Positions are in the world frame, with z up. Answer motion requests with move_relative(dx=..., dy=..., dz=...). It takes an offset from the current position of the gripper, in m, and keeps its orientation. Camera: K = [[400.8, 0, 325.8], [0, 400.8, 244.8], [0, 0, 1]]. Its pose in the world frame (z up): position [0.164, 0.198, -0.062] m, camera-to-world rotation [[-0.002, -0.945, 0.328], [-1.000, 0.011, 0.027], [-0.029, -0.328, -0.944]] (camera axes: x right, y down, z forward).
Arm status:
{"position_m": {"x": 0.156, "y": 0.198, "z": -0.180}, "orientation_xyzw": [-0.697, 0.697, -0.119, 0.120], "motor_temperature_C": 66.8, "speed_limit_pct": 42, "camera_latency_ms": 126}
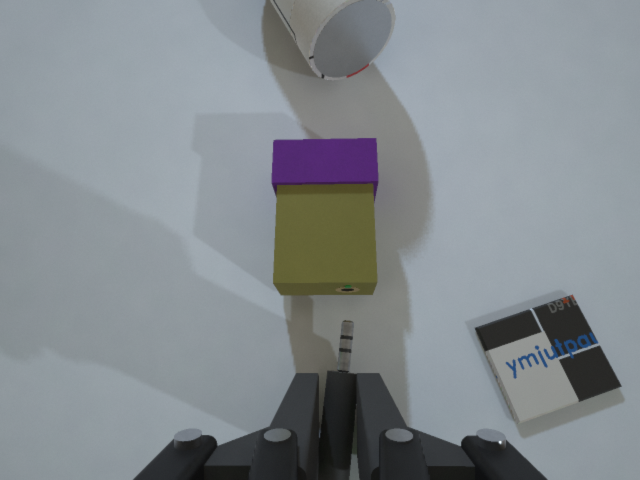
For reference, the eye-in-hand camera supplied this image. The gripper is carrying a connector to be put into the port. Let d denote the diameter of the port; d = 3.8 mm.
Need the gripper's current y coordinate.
0.198 m

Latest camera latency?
126 ms
